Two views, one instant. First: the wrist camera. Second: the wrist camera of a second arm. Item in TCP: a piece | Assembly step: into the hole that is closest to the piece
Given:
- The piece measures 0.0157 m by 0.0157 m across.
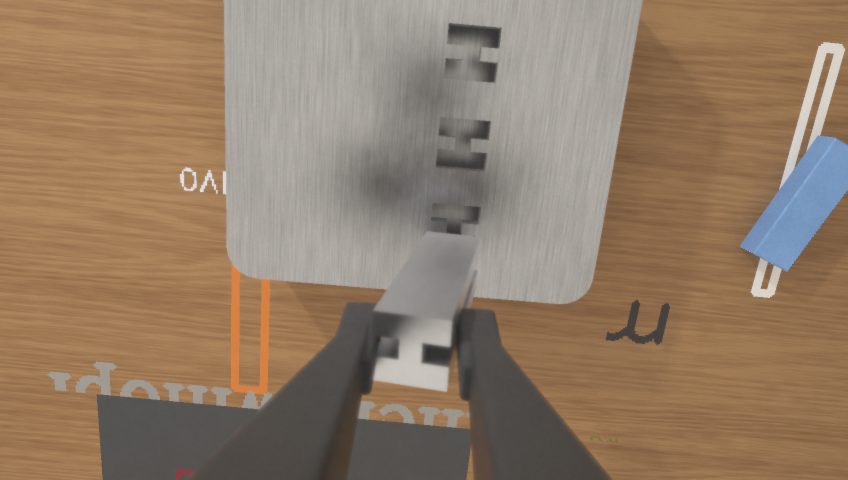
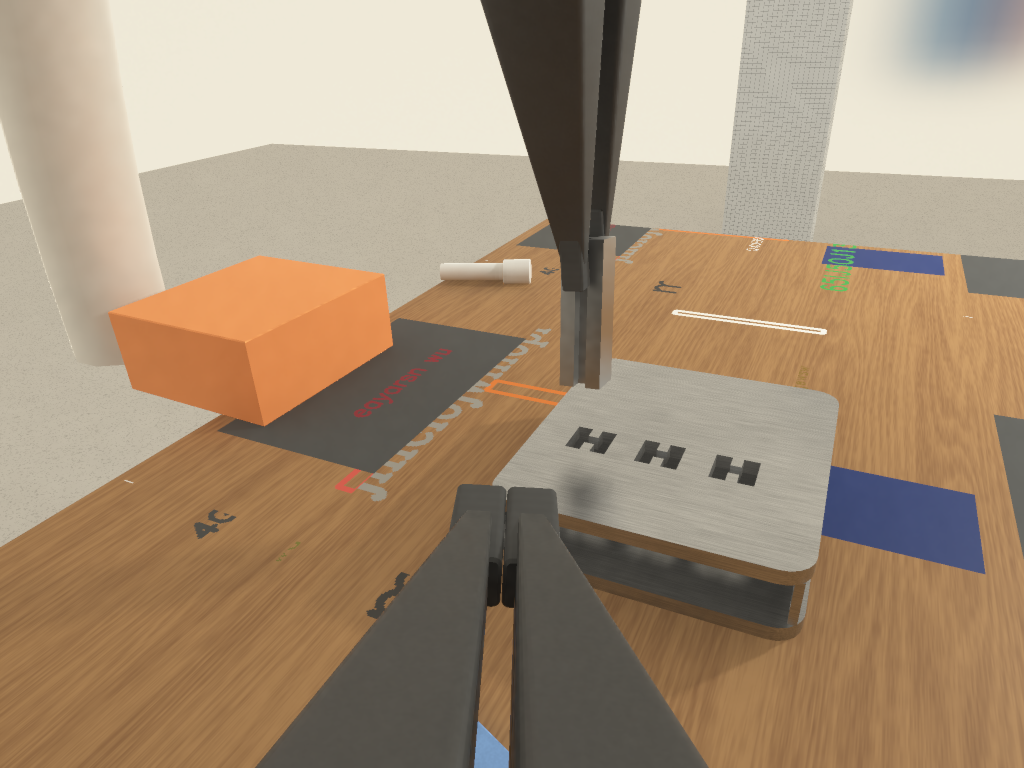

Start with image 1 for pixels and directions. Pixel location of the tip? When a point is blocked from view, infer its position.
[451, 259]
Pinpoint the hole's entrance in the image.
[454, 228]
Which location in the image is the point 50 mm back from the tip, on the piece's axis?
[415, 339]
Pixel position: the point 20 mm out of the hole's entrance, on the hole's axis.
[457, 244]
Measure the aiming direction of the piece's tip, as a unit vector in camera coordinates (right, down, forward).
[0.20, -0.30, 0.93]
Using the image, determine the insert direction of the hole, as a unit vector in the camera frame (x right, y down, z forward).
[0.01, -0.26, 0.96]
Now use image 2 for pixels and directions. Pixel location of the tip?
[585, 382]
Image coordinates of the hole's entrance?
[591, 439]
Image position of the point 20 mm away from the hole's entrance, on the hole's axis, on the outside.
[592, 395]
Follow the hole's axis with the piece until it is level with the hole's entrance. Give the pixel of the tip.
[584, 436]
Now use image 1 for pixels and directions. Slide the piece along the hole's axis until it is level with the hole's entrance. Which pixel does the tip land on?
[449, 237]
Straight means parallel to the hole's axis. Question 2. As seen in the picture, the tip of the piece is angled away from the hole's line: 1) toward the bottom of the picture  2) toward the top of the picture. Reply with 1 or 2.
2
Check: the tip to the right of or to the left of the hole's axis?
left
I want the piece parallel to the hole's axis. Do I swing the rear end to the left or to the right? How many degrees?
right, 11 deg
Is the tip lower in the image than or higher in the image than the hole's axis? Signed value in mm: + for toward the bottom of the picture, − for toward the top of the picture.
3.2
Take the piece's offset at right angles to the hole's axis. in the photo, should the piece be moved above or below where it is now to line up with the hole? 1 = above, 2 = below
1
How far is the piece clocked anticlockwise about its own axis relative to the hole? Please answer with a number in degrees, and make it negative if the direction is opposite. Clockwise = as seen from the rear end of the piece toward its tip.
2
